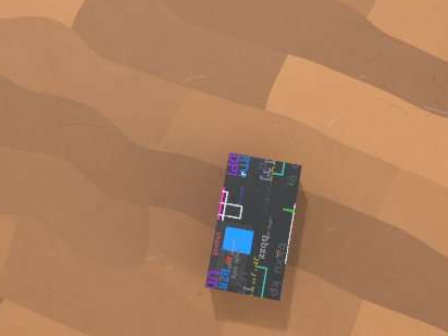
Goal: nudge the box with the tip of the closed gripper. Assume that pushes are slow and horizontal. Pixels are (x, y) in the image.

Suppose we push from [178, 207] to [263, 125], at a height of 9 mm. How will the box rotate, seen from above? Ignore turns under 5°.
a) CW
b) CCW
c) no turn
a
